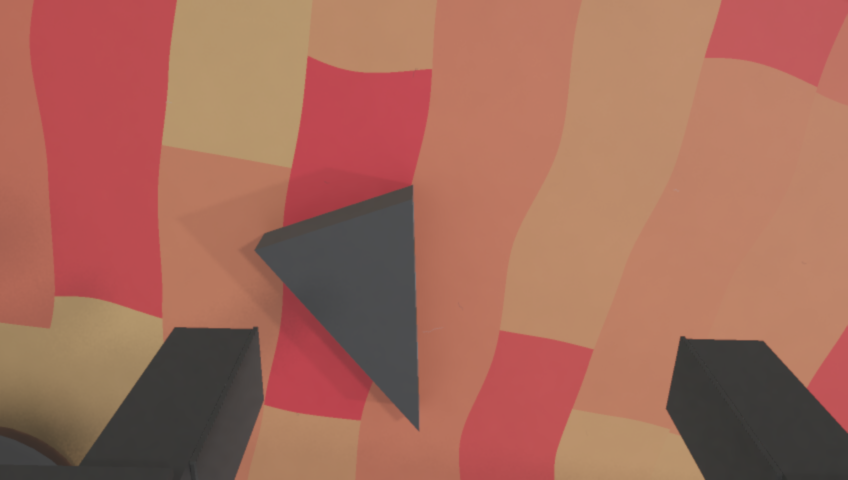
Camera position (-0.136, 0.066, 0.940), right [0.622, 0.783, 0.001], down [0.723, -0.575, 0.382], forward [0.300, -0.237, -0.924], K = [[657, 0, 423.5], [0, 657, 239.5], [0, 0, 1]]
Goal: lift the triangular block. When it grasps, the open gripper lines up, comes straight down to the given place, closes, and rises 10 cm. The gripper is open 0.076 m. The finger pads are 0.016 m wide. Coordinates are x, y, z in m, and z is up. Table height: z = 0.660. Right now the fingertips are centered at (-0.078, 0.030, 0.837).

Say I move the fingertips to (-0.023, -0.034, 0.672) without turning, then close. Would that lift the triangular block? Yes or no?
No
